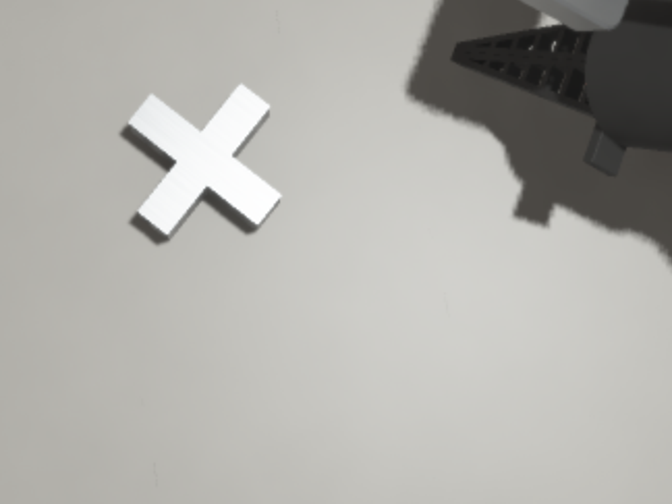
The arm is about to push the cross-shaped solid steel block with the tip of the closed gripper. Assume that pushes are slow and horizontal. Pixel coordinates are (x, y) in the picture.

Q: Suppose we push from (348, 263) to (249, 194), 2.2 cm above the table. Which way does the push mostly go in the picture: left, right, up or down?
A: left

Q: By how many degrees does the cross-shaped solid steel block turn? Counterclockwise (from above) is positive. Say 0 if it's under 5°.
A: 0
